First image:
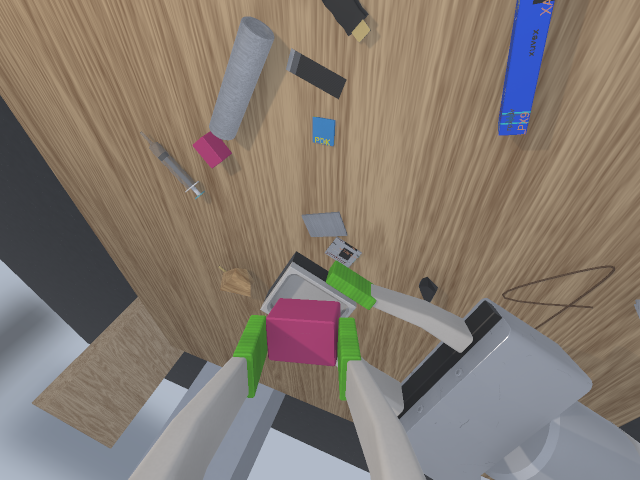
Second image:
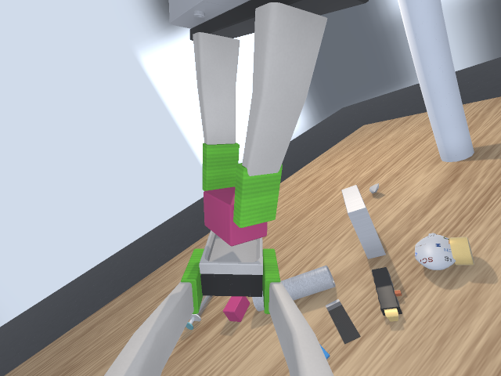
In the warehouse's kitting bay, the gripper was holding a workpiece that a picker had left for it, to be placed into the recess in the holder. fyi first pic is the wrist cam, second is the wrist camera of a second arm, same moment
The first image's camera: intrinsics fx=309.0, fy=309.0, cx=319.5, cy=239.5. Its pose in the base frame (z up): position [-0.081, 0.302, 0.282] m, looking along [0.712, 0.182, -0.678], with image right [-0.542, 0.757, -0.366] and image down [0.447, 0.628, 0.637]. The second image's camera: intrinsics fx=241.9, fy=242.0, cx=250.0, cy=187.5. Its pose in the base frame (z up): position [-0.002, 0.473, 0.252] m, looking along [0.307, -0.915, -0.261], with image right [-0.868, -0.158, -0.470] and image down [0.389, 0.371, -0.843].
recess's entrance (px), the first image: [307, 308]
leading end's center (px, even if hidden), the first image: [309, 319]
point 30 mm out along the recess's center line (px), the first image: [301, 344]
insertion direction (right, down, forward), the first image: [0.07, -0.35, 0.93]
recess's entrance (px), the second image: [234, 240]
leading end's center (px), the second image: [234, 230]
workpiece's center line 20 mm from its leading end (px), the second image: [234, 197]
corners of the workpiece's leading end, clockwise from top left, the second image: [205, 225], [236, 218], [266, 236], [231, 246]
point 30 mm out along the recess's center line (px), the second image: [233, 194]
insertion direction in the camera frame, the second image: [0.00, 0.93, 0.38]
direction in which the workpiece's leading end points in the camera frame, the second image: [-0.01, 0.97, 0.24]
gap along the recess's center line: 8.1 mm
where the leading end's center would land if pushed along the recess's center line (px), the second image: [234, 242]
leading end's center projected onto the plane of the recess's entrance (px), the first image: [311, 310]
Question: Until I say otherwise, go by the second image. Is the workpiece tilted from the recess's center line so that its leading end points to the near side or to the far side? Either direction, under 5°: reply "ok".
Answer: near side
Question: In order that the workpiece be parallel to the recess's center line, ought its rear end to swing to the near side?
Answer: yes
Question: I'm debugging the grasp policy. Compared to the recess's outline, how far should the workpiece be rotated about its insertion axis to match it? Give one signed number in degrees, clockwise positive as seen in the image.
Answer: 36°
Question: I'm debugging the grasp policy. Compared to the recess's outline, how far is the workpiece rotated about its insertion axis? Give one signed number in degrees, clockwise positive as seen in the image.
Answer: -36°
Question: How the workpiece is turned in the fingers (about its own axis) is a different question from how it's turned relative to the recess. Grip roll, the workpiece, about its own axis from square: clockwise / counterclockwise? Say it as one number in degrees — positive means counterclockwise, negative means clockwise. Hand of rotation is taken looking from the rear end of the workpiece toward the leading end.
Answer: 3
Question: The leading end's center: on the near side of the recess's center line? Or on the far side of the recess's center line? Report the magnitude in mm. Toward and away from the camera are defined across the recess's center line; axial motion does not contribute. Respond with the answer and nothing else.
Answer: near side, 2.3 mm
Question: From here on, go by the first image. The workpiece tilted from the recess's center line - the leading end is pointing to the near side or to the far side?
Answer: far side
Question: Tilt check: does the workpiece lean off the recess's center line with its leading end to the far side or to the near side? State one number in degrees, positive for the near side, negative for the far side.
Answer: -4
